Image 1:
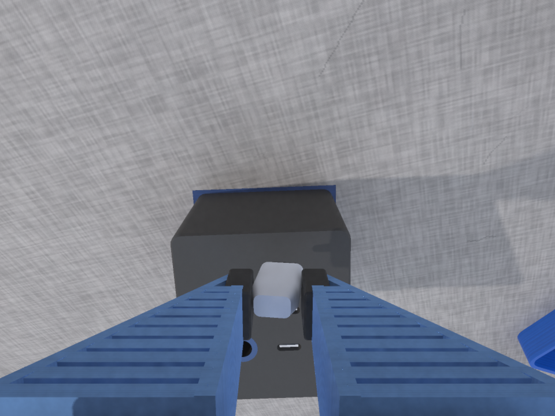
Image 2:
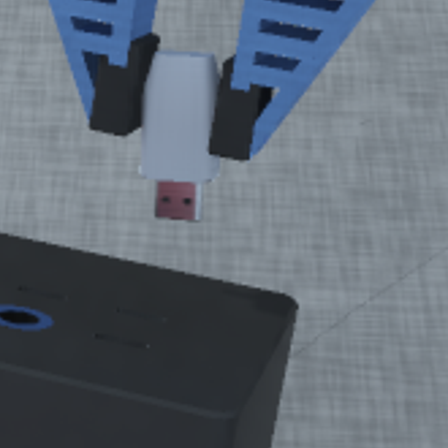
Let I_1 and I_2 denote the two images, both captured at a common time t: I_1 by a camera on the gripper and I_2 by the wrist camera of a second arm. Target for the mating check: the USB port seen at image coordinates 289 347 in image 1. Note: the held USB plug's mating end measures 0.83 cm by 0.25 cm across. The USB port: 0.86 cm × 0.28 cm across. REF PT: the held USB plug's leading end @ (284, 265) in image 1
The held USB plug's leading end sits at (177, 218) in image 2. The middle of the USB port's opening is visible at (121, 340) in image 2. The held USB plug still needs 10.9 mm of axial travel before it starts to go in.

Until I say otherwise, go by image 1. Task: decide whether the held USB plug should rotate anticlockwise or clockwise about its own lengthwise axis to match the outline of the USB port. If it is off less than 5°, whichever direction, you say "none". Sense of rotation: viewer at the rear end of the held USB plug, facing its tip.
none
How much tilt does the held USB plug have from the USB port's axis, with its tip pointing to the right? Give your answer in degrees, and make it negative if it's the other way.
+8
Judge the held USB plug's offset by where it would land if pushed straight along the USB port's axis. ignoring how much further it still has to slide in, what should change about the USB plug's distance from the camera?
make it farther
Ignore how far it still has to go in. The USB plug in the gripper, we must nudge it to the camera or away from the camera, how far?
Away from the camera, 36 mm.
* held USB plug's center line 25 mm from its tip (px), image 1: (273, 302)
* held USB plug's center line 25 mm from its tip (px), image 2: (184, 69)
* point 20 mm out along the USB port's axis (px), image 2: (142, 215)
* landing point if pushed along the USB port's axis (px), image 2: (167, 280)
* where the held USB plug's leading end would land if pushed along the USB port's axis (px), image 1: (284, 252)
